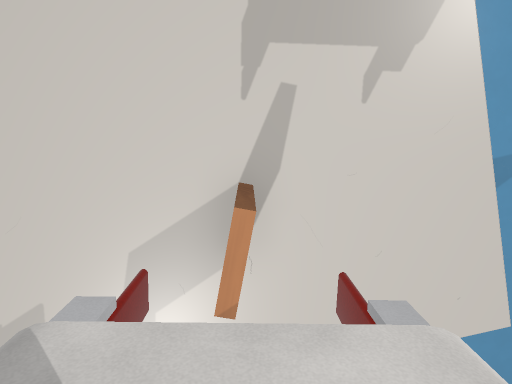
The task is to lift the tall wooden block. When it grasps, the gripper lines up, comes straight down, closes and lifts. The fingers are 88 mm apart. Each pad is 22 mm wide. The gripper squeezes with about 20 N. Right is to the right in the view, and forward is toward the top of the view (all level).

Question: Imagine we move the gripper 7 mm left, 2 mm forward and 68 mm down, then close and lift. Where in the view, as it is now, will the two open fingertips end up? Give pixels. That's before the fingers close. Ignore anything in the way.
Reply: (167, 241) and (299, 243)

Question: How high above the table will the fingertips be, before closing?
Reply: 71 mm

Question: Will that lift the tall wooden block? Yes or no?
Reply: Yes

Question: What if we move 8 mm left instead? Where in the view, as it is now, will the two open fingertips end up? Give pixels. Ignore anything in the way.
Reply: (131, 290) and (320, 293)

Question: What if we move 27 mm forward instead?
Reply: (145, 234) and (339, 238)

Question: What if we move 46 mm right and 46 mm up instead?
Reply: (247, 351) and (506, 353)

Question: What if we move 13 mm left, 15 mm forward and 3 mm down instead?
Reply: (121, 257) and (309, 260)

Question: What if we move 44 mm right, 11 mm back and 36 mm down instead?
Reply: (244, 279) and (394, 282)

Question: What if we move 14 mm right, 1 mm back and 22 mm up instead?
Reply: (169, 318) and (386, 321)

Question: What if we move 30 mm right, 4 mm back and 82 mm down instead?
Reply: (225, 242) and (347, 244)

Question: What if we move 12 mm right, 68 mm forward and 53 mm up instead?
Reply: (121, 146) and (437, 154)
